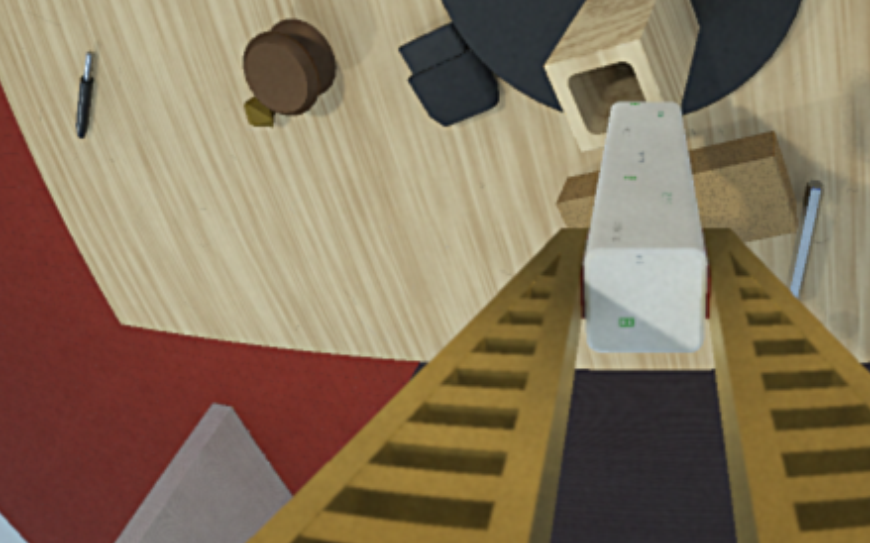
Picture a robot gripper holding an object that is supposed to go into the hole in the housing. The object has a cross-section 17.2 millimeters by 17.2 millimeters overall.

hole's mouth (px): [609, 99]
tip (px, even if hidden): [645, 134]
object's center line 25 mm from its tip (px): [645, 166]
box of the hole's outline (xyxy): [564, 58, 654, 136]
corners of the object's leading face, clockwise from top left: [614, 104], [677, 104], [677, 164], [614, 164]
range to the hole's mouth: 19.8 cm
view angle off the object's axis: 16°
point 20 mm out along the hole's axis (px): [592, 138]
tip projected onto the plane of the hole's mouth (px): [649, 123]

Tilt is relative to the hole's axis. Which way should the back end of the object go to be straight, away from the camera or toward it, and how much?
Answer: Away from the camera, 16 degrees.

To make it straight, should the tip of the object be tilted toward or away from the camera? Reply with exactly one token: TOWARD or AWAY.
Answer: TOWARD

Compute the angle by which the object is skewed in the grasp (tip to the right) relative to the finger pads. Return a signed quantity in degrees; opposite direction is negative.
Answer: 0

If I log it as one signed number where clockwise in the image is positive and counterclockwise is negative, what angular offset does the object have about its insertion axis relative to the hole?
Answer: 19°

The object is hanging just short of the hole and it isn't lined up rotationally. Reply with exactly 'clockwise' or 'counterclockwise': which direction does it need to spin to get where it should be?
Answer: counterclockwise

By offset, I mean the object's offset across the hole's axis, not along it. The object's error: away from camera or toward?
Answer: Away from the camera.
